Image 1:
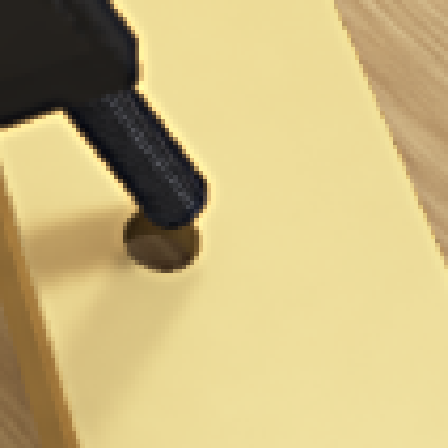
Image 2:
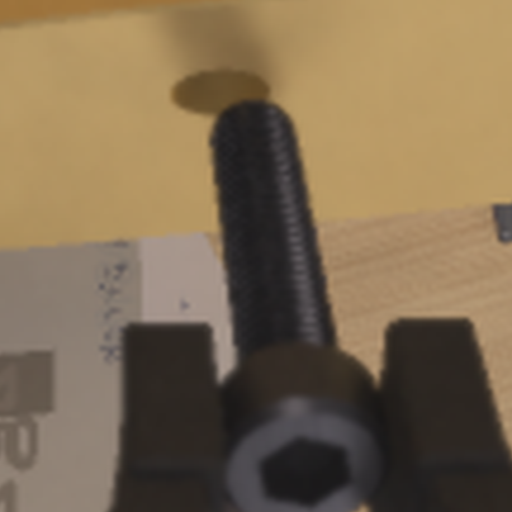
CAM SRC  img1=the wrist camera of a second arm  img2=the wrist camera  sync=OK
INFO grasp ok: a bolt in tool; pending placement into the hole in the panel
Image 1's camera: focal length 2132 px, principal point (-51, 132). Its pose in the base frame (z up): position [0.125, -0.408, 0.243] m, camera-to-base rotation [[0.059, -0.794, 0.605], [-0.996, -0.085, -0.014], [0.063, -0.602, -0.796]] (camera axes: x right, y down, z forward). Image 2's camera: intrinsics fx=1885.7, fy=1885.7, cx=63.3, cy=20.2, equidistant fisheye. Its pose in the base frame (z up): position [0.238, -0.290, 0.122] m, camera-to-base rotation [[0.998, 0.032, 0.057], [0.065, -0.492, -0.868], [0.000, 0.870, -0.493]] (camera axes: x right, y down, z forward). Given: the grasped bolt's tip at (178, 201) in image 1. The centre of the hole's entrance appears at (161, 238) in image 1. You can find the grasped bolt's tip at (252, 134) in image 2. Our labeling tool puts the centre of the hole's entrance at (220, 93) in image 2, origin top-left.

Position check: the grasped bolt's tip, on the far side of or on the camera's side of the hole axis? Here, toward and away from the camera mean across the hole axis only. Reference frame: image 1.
far side
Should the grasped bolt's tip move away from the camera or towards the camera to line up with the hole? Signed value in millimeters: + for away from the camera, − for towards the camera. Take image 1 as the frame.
-3.2
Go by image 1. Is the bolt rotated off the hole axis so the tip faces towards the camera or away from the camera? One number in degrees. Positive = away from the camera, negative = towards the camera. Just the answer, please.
+9.5
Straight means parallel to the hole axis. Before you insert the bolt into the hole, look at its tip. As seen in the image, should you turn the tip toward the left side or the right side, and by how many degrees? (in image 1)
The left side, 30.6 degrees
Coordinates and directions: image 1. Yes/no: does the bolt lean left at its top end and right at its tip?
yes
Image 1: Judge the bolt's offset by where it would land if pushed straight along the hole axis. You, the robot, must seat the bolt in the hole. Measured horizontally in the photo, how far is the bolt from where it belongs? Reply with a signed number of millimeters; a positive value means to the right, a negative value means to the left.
+0.8 mm
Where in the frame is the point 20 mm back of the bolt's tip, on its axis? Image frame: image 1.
(103, 104)
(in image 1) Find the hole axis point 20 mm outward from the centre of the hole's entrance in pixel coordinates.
(189, 130)
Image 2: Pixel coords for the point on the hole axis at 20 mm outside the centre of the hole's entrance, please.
(229, 305)
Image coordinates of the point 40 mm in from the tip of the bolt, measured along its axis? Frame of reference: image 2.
(299, 433)
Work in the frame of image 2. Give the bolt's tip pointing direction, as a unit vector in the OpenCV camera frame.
[0.00, -0.48, 0.88]
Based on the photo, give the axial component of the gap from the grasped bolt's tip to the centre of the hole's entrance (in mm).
3.3 mm
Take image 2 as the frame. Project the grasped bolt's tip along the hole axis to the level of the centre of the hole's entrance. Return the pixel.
(250, 101)
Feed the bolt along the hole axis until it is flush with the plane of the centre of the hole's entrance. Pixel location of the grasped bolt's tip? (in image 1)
(174, 218)
